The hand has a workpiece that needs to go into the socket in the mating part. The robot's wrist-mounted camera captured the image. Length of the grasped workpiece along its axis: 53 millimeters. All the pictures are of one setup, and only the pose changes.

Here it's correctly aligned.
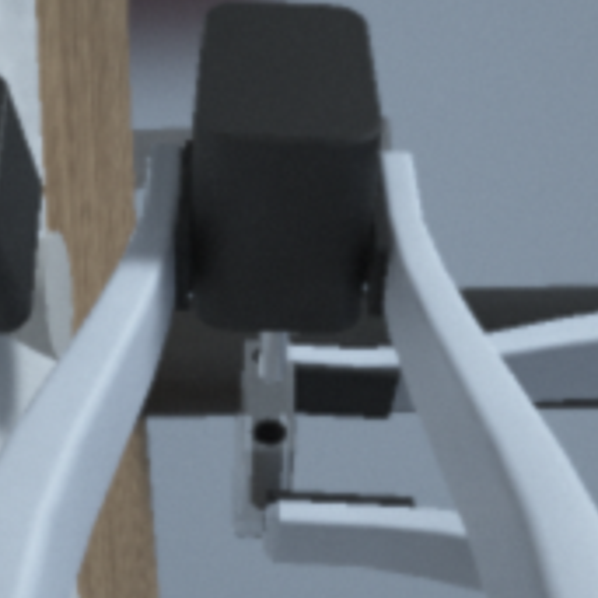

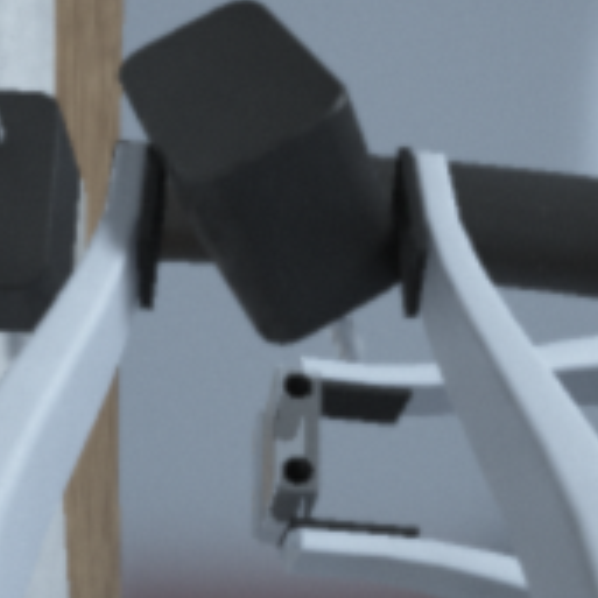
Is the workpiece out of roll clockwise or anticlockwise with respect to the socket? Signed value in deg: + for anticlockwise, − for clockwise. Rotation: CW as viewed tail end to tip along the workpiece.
25
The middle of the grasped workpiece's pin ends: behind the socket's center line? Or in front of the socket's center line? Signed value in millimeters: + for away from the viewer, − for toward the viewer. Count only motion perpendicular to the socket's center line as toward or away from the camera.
2.1
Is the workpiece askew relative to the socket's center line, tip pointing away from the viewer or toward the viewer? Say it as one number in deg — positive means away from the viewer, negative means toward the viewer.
-1
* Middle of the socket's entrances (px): [297, 427]

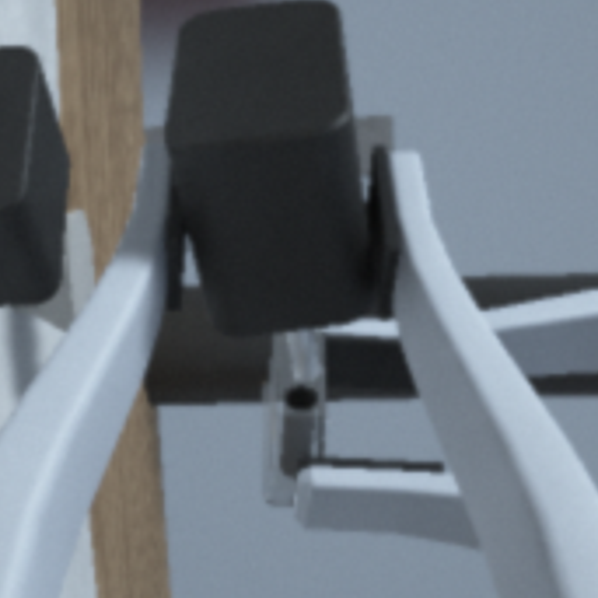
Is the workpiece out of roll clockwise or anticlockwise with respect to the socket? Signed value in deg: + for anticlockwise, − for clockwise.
0
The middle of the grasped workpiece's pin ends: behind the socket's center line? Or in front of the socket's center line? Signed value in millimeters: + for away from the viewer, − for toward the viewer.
-5.6
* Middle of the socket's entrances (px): [299, 360]

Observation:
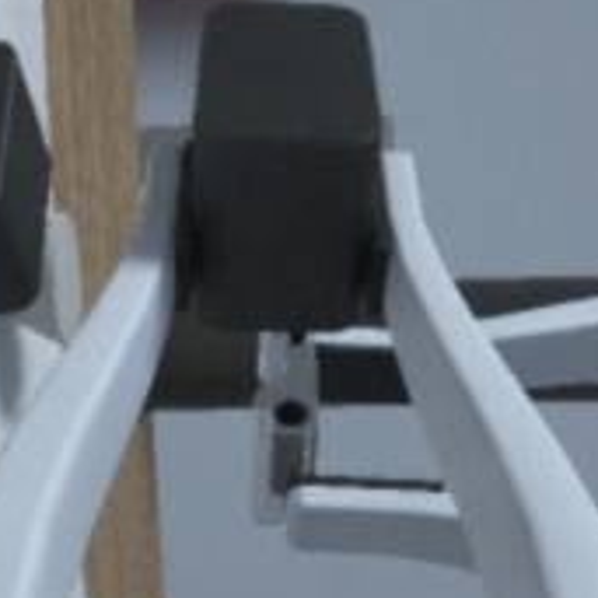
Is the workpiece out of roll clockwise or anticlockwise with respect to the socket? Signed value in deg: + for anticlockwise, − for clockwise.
0
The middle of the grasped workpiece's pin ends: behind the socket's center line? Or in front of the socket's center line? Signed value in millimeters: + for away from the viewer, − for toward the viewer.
4.4
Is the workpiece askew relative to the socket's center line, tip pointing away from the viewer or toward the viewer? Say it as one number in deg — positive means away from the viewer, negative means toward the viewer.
0
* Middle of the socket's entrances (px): [290, 372]

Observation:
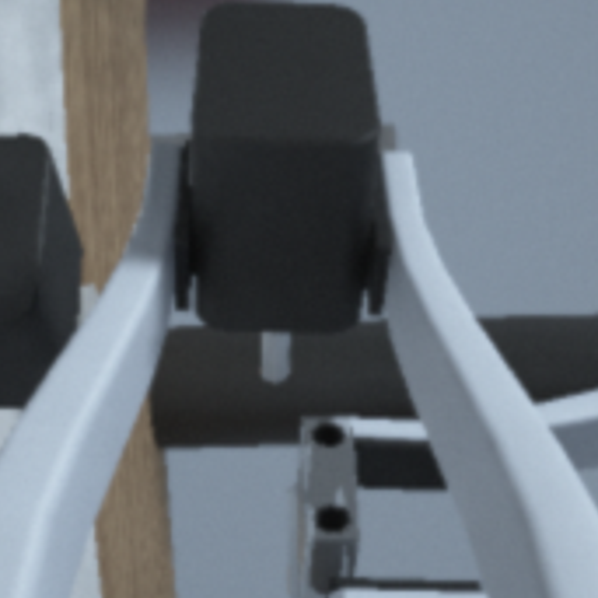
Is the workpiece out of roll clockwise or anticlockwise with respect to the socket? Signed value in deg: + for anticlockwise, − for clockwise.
0
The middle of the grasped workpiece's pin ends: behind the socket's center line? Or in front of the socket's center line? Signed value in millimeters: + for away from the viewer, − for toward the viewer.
15.4
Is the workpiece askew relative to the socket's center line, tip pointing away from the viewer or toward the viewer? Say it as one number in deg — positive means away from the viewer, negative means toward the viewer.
1
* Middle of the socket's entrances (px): [330, 475]

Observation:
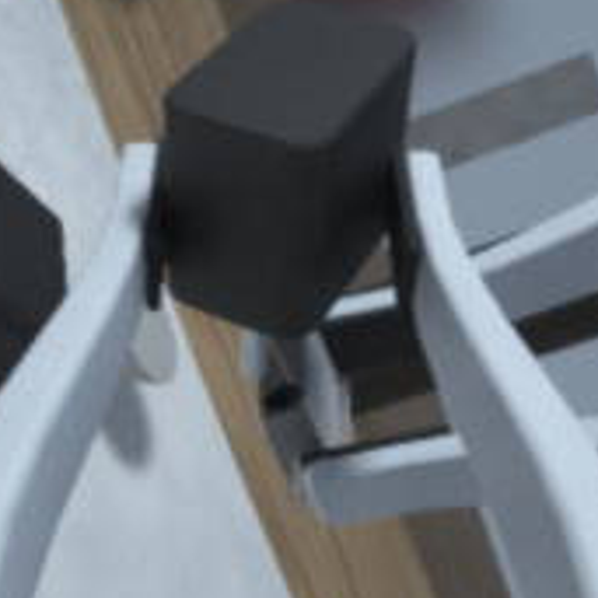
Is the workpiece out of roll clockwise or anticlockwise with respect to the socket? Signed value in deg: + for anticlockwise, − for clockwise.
-27
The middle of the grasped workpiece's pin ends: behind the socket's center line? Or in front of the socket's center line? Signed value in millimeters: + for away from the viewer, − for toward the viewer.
-1.1
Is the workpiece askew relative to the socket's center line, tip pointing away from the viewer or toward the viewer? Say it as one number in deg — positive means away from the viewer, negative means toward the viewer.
7
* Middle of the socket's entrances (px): [280, 357]

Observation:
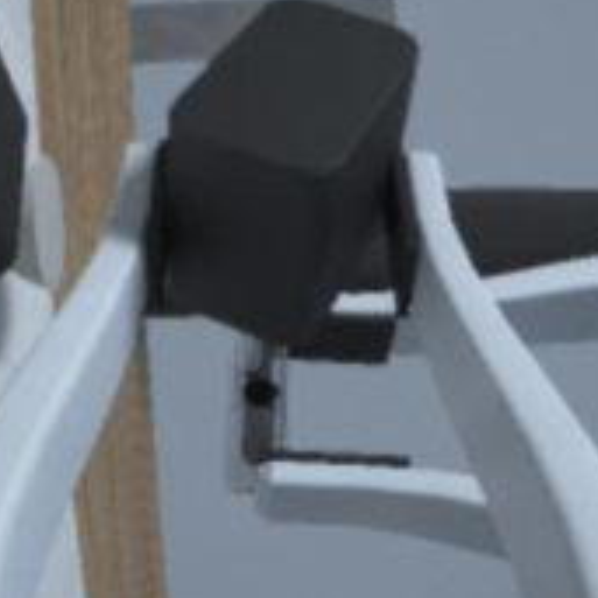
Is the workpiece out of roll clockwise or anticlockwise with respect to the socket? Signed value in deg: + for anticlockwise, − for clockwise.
-25
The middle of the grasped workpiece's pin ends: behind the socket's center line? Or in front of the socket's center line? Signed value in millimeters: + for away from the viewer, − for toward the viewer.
2.8
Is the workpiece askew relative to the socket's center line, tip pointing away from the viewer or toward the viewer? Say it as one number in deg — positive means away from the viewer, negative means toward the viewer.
-1
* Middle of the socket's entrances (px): [261, 347]

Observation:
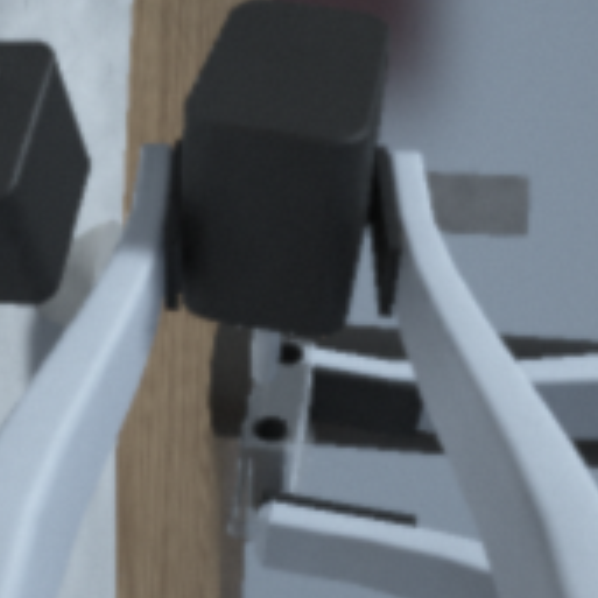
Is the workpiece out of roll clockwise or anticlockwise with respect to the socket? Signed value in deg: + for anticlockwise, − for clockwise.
-1
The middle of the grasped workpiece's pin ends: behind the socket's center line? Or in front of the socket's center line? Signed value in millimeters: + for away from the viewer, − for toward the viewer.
4.9
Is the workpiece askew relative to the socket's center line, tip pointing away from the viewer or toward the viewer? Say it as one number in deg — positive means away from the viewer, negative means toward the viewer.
1
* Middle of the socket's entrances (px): [278, 389]
